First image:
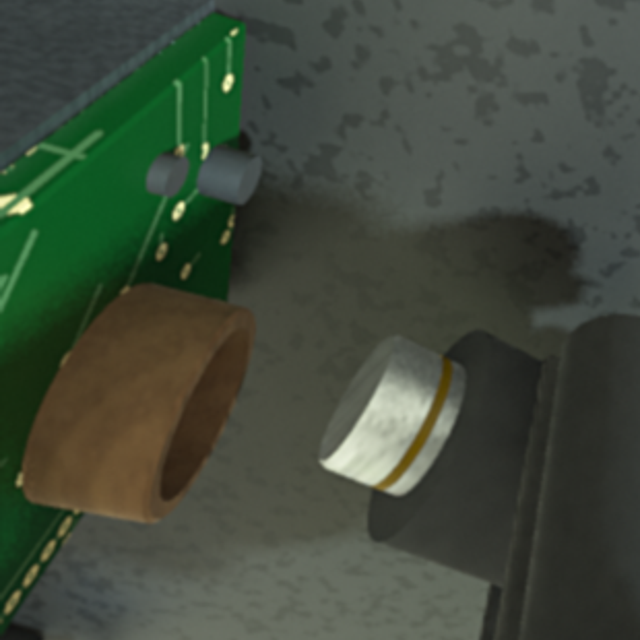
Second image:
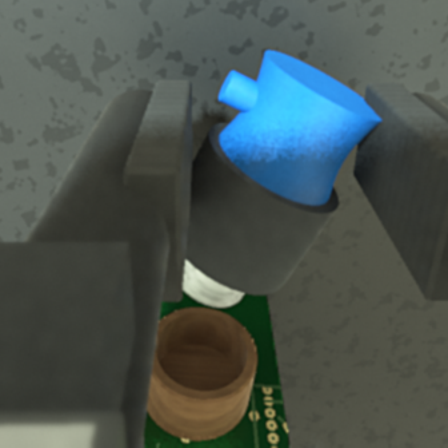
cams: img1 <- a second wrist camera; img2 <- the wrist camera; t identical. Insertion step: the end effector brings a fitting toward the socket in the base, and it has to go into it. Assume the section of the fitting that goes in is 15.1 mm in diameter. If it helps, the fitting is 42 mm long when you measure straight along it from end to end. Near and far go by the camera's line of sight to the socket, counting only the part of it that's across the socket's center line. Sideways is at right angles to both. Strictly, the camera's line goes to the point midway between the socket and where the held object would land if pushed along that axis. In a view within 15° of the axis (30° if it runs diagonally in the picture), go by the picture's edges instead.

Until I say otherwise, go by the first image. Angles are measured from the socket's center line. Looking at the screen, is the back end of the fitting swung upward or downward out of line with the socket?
downward
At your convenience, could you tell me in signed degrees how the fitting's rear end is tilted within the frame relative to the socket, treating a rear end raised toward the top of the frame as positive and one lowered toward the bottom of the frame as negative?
-10°
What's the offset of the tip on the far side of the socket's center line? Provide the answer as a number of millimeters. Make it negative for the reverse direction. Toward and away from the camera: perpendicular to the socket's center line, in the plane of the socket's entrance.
1.7
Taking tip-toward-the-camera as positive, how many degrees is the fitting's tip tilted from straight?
16 degrees
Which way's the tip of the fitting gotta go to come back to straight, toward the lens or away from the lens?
Away
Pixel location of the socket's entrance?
(208, 410)
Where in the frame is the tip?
(357, 395)
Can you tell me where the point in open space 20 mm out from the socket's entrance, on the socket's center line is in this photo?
(406, 452)
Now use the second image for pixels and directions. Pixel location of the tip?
(206, 275)
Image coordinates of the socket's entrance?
(202, 348)
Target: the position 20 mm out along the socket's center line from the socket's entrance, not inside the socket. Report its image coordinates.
(216, 263)
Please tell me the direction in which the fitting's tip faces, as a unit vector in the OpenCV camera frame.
[-0.45, 0.83, 0.34]
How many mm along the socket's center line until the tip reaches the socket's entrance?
13.1 mm
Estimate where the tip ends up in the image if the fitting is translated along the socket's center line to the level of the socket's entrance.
(197, 328)
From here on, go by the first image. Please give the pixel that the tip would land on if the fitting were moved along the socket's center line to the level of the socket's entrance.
(232, 367)
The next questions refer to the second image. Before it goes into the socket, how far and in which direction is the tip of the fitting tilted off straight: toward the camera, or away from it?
2° toward the camera
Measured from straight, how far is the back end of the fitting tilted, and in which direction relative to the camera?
2°, away from the camera
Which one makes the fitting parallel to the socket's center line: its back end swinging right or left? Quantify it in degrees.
19° left
